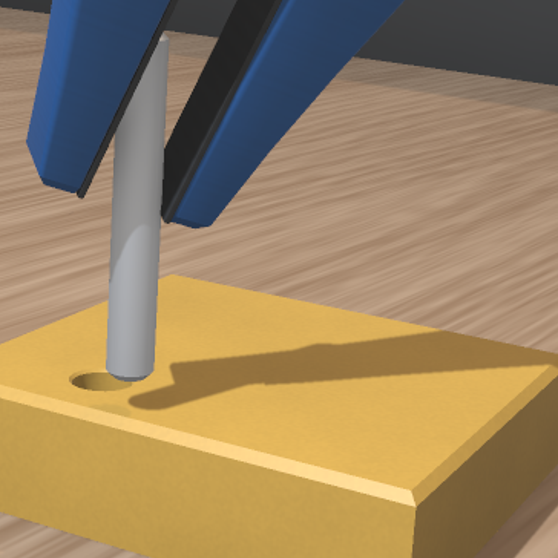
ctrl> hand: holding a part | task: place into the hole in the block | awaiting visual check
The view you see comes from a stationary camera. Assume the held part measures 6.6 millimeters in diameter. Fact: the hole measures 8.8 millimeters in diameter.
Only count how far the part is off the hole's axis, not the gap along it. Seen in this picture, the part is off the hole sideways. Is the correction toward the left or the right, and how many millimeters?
Toward the left, 3.8 mm
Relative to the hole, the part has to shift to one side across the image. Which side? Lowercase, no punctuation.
left
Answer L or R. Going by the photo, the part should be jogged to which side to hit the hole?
L
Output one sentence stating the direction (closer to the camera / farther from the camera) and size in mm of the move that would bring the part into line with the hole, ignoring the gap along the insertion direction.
Move it 11.2 mm farther from the camera.
